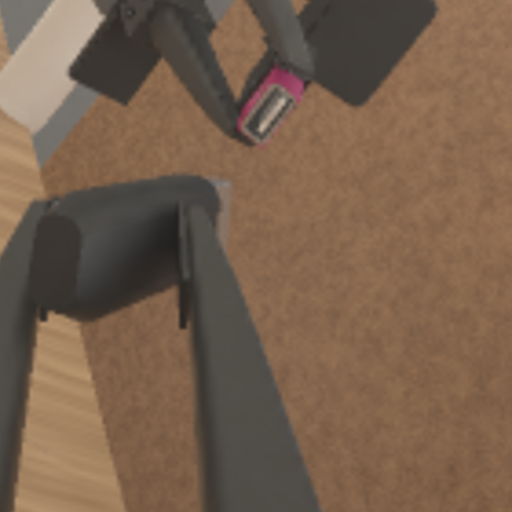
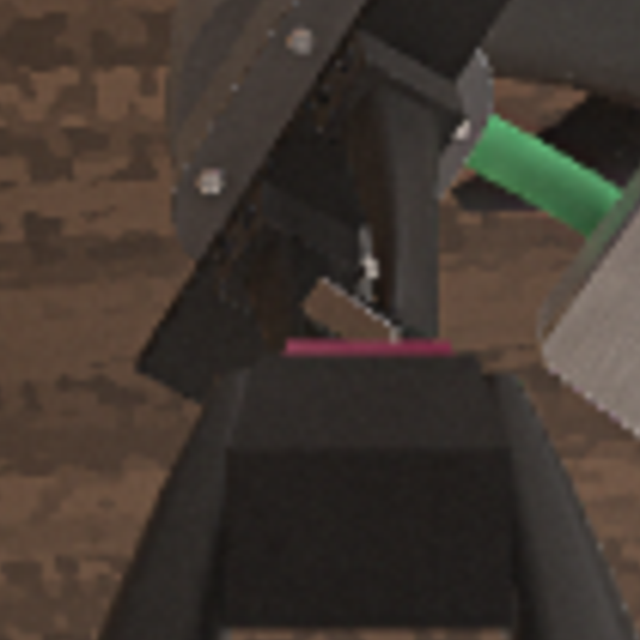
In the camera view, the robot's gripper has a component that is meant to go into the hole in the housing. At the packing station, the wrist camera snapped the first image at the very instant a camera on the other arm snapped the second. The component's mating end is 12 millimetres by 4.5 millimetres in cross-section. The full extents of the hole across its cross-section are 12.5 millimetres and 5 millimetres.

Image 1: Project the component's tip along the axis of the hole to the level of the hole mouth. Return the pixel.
(250, 113)

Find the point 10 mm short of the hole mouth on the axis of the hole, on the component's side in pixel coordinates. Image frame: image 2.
(368, 361)

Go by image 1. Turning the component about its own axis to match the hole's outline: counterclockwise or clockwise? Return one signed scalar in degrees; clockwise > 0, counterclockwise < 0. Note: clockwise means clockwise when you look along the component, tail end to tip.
33

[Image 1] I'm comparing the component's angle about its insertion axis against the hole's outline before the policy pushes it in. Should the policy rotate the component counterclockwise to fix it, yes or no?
No.

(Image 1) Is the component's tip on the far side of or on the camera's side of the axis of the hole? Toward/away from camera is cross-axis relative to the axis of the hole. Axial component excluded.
far side

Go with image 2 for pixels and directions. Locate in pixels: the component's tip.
(349, 318)

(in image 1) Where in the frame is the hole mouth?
(268, 114)

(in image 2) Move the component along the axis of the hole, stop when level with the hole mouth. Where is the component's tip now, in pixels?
(341, 422)

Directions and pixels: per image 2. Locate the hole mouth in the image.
(368, 384)

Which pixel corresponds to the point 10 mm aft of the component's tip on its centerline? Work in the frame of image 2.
(357, 335)

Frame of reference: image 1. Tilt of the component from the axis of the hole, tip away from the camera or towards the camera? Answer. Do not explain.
away

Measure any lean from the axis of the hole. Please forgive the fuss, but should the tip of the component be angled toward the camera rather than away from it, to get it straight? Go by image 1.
Yes

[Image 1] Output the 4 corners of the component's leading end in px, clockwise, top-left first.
(210, 176), (233, 181), (226, 256), (202, 249)

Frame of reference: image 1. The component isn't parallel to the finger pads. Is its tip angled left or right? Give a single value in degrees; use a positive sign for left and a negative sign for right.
-28

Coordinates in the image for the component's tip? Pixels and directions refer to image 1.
(218, 215)

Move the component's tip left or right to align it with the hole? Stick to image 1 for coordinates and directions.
right

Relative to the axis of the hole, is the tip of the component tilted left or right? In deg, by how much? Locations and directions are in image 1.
18° right

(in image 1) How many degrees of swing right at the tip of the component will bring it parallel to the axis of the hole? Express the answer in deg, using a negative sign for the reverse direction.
-18

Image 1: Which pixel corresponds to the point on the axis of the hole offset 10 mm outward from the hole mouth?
(264, 129)

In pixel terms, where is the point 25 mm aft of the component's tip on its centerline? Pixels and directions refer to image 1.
(155, 233)

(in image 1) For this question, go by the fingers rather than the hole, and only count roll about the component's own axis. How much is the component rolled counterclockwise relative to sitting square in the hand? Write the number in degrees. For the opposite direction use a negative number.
-7

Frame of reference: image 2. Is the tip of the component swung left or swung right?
It's swung left.

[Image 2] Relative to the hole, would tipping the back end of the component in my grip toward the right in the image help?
No

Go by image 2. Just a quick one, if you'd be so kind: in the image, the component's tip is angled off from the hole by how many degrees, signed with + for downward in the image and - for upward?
-21°

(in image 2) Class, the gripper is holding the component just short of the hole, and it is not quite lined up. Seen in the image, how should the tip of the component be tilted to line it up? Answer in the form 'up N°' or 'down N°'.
down 21°

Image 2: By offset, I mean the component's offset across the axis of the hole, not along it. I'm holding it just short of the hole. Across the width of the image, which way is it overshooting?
To the left.

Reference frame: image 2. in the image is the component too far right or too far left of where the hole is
too far left
